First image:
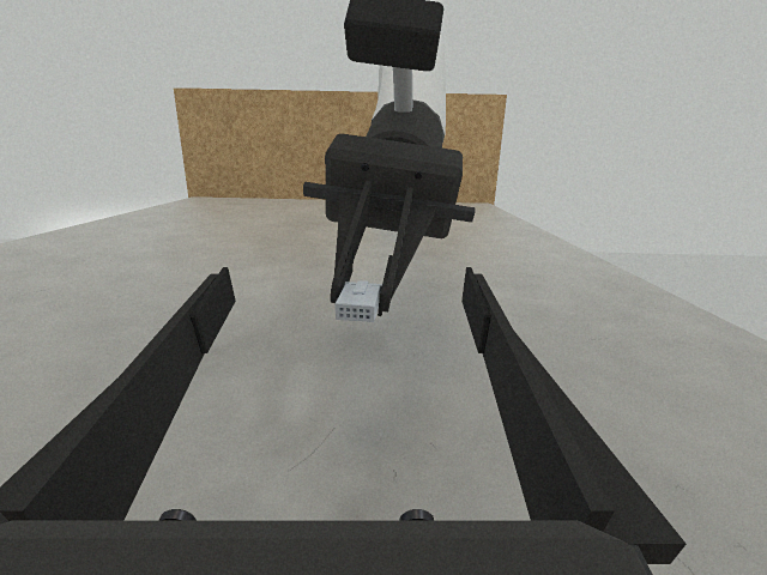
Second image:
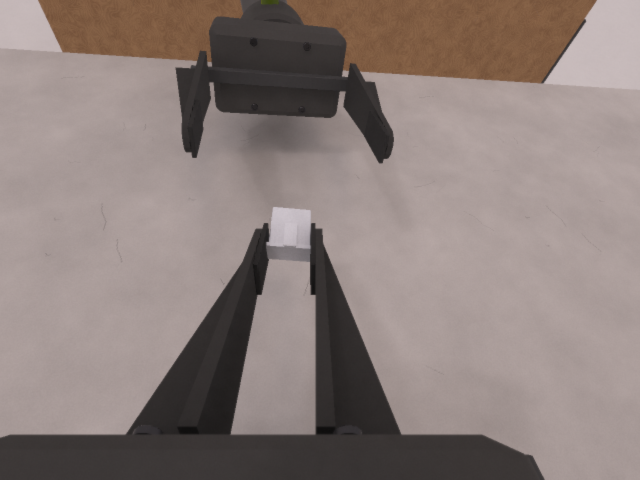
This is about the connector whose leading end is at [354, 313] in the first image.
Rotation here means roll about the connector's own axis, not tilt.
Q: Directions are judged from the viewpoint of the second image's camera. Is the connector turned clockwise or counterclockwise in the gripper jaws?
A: Clockwise

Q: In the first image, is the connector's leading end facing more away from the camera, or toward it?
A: Toward
